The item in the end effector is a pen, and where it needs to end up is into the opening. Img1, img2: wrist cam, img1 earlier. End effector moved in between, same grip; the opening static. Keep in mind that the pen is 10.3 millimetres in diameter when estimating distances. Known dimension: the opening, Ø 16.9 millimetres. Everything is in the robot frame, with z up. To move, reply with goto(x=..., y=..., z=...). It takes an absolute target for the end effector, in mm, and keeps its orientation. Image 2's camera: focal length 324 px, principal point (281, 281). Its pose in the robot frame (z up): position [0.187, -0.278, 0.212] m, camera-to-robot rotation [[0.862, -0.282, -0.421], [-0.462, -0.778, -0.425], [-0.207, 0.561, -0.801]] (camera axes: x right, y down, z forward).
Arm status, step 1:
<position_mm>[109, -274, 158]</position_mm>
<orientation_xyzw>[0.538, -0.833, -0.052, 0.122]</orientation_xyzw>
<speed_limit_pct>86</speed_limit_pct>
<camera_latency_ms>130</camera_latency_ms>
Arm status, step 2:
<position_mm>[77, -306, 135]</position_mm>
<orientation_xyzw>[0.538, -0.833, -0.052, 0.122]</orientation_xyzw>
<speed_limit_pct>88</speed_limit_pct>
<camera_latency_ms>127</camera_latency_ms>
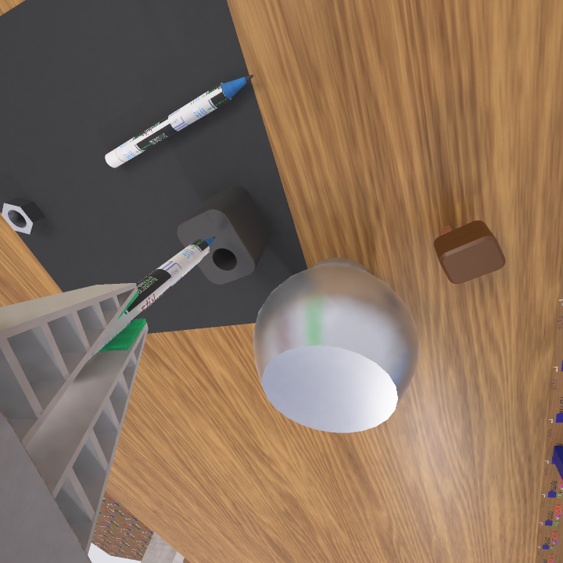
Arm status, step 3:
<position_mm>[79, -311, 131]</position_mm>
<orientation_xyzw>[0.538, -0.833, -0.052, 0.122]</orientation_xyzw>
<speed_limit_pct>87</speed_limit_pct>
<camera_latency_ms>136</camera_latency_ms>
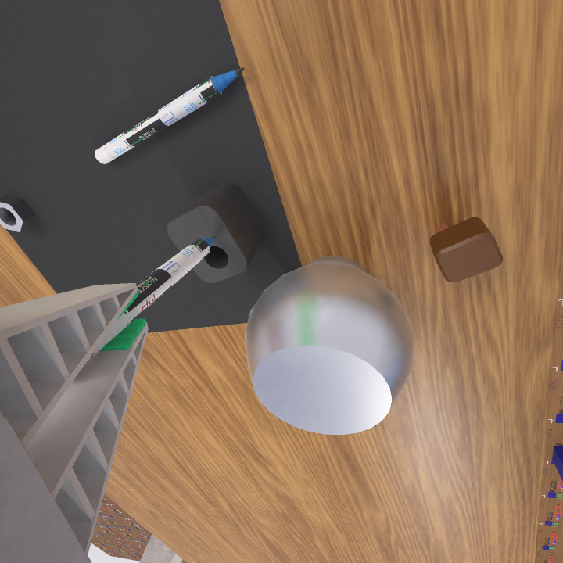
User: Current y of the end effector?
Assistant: -311
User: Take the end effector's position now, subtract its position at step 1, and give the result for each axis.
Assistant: [-30, -37, -27]
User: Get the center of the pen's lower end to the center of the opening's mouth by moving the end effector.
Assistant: goto(x=71, y=-324, z=131)
